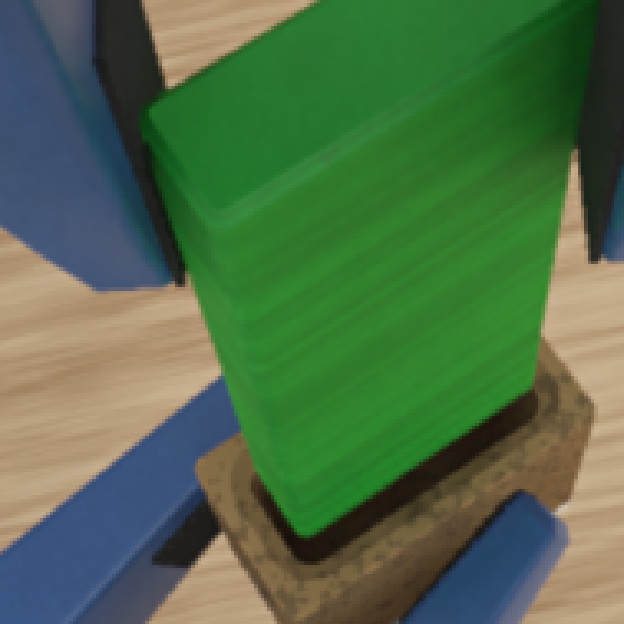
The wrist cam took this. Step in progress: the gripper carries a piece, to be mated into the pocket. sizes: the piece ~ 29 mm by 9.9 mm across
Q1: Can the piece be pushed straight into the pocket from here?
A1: Yes. It's lined up and straight, so push it straight in.
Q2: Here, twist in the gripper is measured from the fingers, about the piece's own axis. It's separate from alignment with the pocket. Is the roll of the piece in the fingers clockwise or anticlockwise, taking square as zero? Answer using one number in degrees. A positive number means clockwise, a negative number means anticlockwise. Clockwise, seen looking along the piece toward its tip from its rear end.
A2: -31
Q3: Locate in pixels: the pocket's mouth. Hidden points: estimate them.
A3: [395, 438]
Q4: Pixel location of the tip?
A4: [394, 423]
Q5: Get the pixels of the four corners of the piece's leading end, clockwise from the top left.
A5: [261, 464], [480, 320], [527, 383], [305, 532]
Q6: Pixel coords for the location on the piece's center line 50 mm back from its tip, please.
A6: [383, 240]
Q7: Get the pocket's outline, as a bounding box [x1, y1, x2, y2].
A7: [240, 313, 550, 570]
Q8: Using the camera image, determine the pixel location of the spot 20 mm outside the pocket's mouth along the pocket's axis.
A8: [392, 380]
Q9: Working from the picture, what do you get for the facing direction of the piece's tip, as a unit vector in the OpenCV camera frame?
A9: [0.05, 0.44, 0.89]
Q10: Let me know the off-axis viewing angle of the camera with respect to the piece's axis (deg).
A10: 16 degrees
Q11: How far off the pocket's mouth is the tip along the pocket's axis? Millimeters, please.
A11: 5 mm
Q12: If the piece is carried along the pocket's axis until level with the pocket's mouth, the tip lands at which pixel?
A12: [395, 438]
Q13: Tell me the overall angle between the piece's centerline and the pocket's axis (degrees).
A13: 0 degrees
